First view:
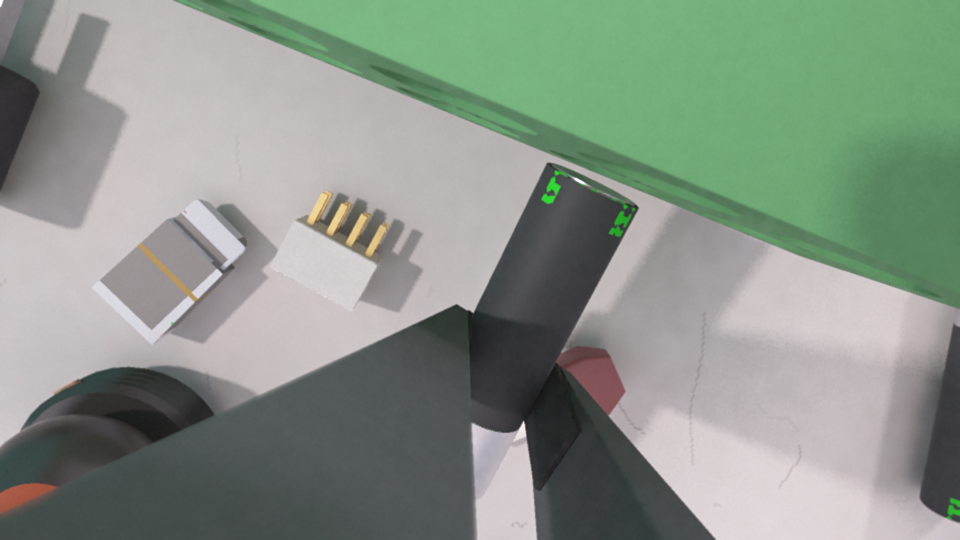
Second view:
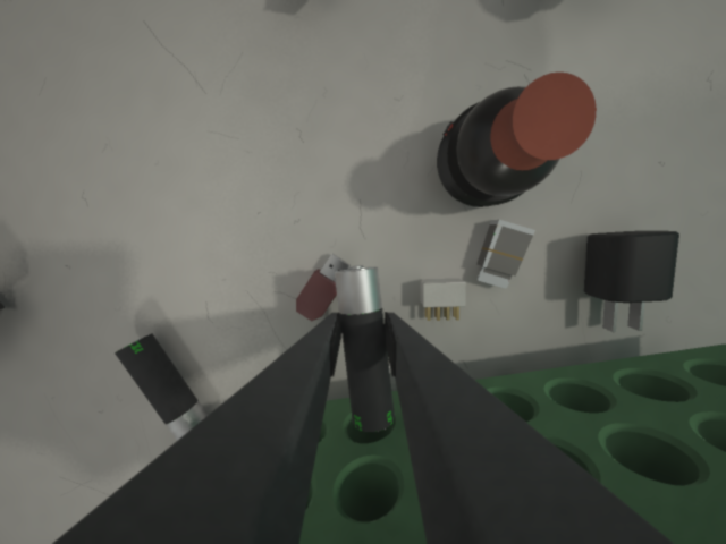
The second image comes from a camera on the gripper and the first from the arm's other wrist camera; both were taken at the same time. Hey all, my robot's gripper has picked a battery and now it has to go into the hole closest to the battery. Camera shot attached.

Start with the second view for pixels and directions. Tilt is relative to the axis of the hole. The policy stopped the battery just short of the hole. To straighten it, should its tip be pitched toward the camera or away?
Its tip should be pitched away from the camera.

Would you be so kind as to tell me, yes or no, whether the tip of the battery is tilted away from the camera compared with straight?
No

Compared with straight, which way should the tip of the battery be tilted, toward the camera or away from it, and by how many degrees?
Away from the camera, 5°

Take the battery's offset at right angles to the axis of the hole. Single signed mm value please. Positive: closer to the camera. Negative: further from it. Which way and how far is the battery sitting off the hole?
2

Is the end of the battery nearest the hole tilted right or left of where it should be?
left

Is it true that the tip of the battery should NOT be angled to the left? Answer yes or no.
yes

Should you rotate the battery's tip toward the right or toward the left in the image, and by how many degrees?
Toward the right, 4°

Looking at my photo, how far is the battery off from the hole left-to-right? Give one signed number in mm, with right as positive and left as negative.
+2 mm
